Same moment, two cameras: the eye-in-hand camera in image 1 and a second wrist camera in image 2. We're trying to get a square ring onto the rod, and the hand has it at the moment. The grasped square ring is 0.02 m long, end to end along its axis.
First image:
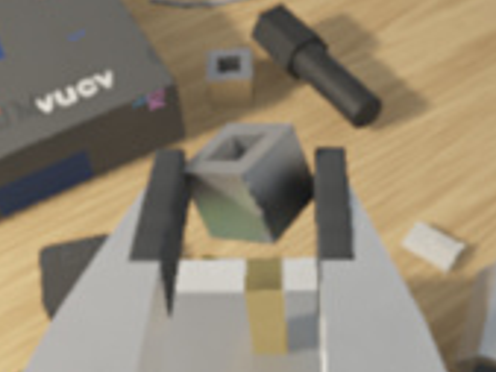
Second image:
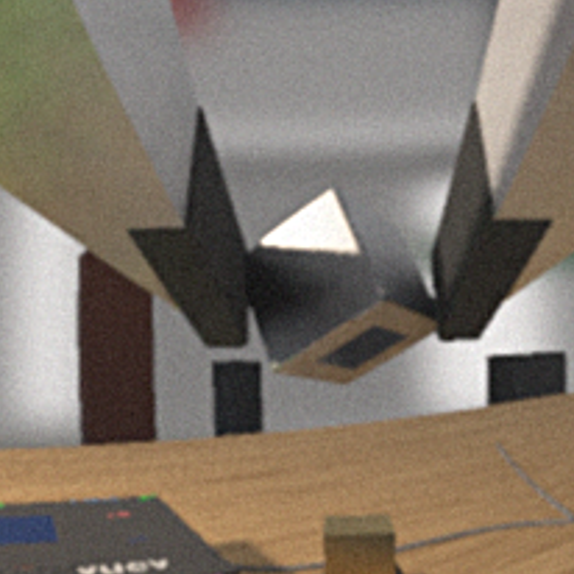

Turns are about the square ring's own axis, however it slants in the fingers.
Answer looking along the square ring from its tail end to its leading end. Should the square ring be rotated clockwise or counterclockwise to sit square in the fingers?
Counterclockwise

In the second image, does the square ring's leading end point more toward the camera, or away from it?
Toward

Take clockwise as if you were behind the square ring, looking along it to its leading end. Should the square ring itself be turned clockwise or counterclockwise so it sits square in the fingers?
Counterclockwise
